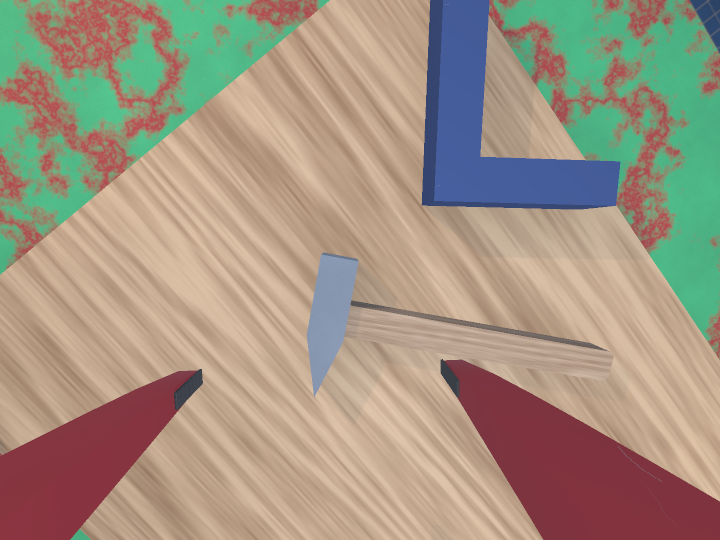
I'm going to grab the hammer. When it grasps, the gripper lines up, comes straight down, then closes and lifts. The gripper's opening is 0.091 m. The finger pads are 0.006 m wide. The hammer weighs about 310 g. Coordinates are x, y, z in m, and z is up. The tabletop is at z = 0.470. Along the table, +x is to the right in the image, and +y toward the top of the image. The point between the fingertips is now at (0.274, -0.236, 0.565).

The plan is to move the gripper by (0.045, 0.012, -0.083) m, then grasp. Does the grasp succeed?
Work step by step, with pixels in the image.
Open fingertips: (330, 300) and (472, 295)
Their height above the table: 0.012 m
Way in: a finger hits the hammer at (328, 299).
Answer: No.

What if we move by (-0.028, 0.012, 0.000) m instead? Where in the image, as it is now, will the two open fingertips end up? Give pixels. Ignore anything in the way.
(124, 347) and (369, 338)

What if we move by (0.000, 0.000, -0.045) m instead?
(240, 338) and (415, 332)

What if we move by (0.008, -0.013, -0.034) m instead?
(250, 371) and (435, 363)

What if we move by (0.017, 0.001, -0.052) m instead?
(276, 331) and (444, 325)
